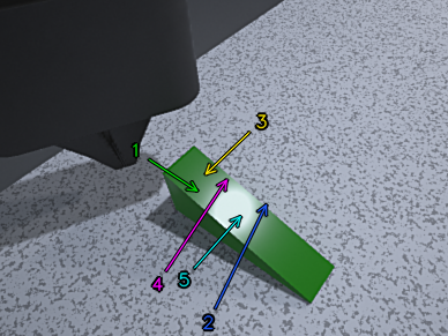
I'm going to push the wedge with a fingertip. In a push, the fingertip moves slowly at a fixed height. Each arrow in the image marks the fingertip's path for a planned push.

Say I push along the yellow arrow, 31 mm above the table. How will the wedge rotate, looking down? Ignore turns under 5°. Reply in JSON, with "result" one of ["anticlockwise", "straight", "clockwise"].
{"result": "anticlockwise"}
